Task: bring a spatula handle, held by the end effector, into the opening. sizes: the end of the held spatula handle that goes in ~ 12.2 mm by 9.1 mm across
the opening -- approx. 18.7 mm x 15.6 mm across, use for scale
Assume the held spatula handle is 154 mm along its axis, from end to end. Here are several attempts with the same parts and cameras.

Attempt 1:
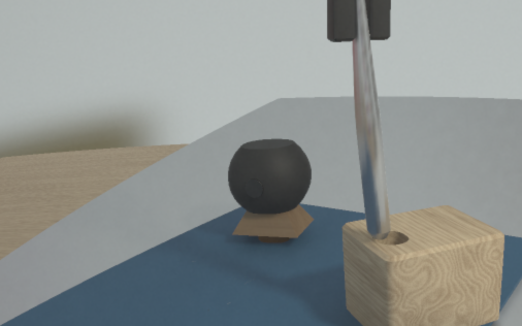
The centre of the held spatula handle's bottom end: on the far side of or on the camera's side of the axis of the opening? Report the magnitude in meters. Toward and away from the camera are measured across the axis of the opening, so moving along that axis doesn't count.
0.003 m to the camera's side

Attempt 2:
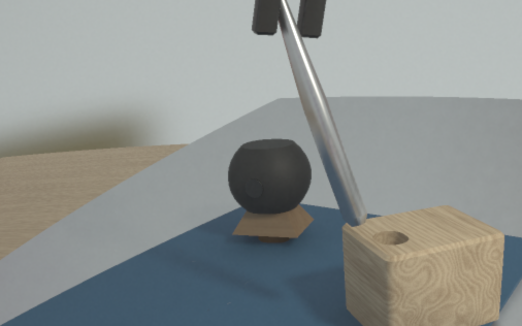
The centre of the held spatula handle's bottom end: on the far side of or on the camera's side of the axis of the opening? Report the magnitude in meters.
0.008 m to the camera's side

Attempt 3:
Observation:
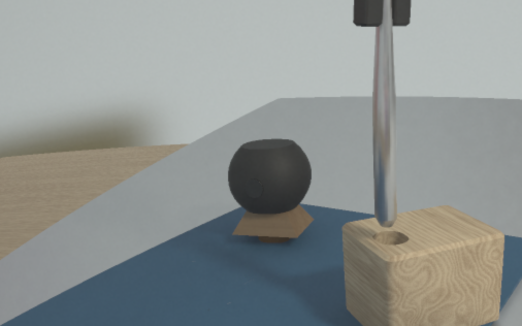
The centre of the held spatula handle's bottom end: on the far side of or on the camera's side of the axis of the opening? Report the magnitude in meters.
0.003 m to the camera's side

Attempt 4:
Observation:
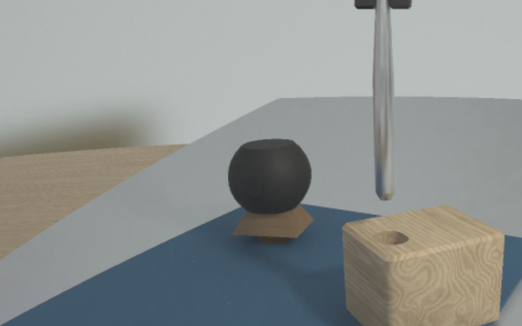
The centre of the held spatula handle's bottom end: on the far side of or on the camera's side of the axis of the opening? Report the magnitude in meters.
0.011 m to the far side

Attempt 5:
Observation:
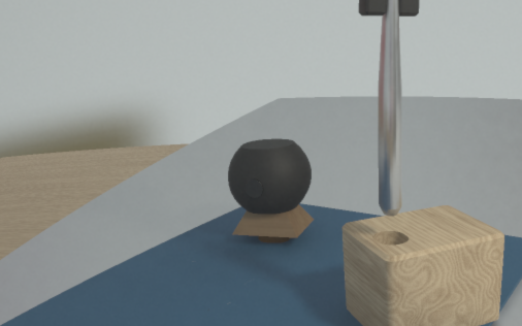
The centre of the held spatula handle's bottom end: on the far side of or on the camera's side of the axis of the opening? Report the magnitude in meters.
0.000 m

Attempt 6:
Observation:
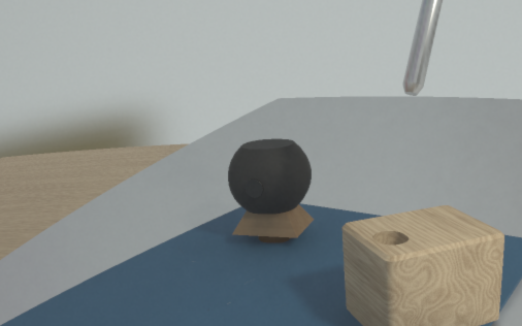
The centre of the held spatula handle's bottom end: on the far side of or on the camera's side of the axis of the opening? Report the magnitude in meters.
0.012 m to the far side

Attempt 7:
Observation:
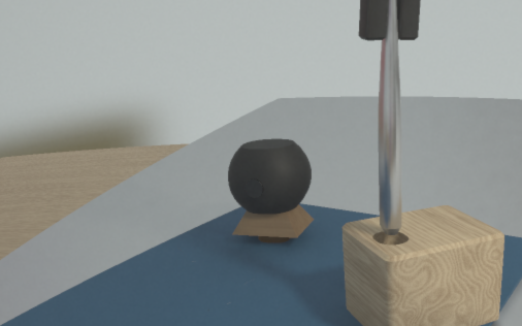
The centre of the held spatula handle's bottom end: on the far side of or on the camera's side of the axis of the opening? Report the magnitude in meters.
0.003 m to the far side

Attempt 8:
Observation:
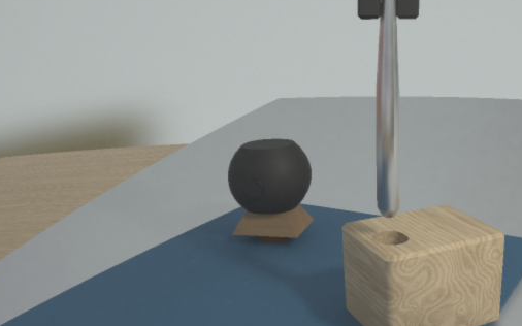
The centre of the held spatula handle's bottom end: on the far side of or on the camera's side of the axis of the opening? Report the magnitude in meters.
0.002 m to the far side
